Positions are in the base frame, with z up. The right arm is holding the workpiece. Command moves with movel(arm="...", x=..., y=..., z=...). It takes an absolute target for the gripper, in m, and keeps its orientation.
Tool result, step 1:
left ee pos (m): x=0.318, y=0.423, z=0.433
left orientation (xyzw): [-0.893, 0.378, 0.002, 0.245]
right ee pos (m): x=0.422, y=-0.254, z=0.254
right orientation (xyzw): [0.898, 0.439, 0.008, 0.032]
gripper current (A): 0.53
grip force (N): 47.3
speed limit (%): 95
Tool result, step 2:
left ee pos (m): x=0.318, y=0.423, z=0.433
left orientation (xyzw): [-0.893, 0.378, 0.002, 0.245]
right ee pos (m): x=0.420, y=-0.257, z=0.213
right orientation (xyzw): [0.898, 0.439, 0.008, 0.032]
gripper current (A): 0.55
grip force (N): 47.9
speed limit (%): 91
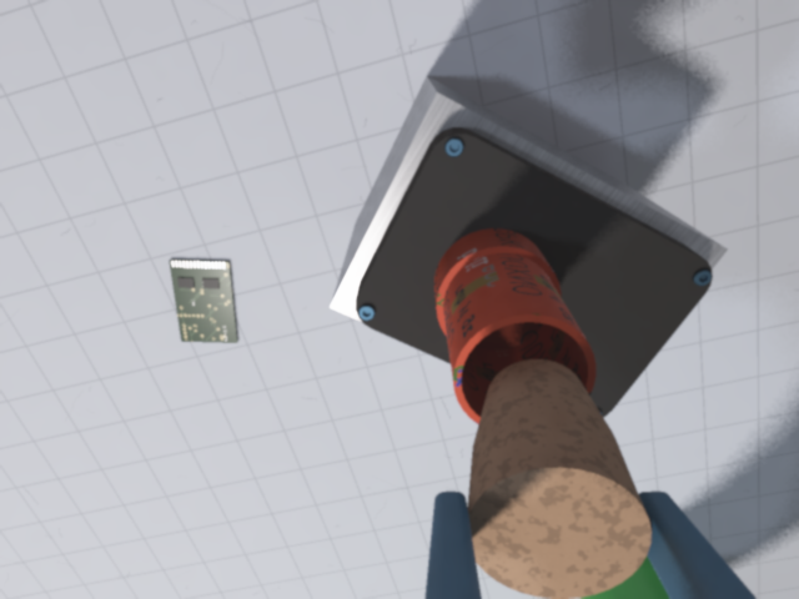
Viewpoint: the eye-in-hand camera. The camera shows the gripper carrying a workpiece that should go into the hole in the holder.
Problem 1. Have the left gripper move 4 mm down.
movel(arm="left", x=0.318, y=0.423, z=0.429)

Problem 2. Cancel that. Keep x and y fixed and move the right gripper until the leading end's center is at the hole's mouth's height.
movel(arm="right", x=0.420, y=-0.257, z=0.210)
